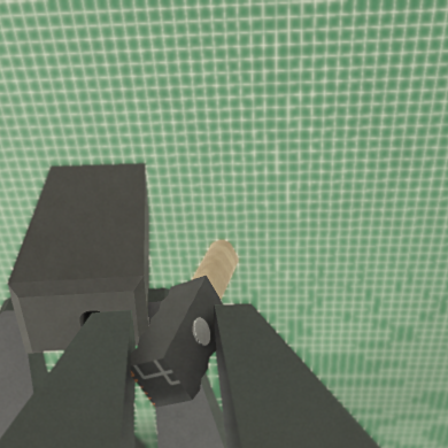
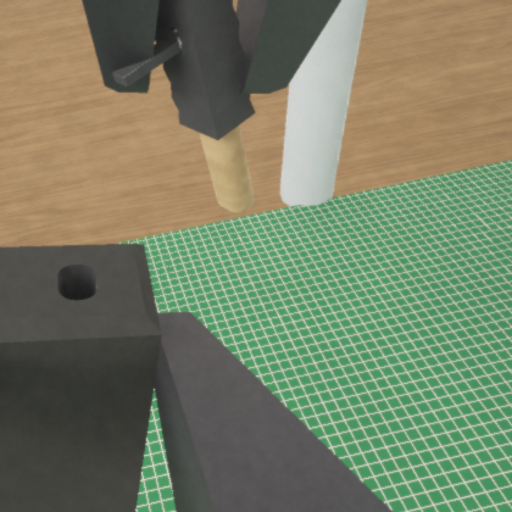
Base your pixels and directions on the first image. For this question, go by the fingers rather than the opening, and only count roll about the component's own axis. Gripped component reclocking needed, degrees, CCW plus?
-29°
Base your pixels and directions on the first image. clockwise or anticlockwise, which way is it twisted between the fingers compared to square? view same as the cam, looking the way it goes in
anticlockwise
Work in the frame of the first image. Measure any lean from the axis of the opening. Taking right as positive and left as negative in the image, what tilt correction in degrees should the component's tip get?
-21°
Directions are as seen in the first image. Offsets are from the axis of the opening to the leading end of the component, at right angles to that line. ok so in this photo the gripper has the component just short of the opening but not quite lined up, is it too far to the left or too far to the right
too far to the right
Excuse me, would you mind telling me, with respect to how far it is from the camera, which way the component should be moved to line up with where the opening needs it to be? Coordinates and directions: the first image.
Farther from the camera
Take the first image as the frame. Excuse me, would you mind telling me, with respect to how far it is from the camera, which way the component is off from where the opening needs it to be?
Too near the camera
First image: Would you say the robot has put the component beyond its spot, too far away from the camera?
No
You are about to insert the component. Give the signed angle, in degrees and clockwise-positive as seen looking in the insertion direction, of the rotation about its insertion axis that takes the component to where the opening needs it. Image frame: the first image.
+29°
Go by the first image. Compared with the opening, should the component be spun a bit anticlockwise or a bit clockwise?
clockwise
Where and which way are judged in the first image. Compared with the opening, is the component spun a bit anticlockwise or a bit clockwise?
anticlockwise
